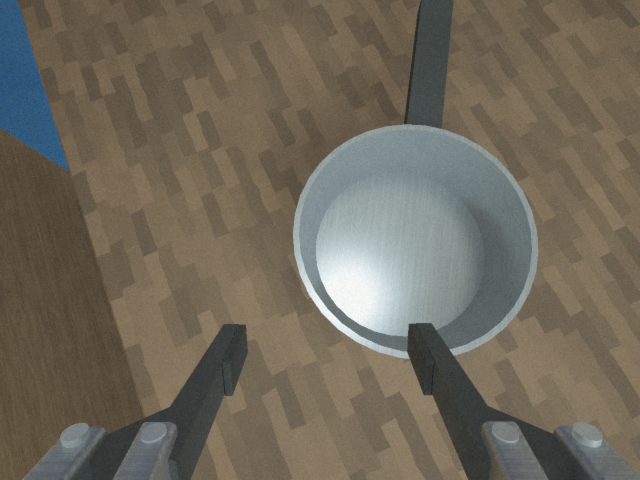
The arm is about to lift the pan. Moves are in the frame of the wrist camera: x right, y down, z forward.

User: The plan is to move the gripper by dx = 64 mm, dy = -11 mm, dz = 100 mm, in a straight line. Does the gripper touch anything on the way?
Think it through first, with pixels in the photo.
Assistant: Path of the gripper's tip: [327, 338] to [431, 274]
Height above the table: 132 mm to 36 mm
Nothing is in the way.
Answer: No
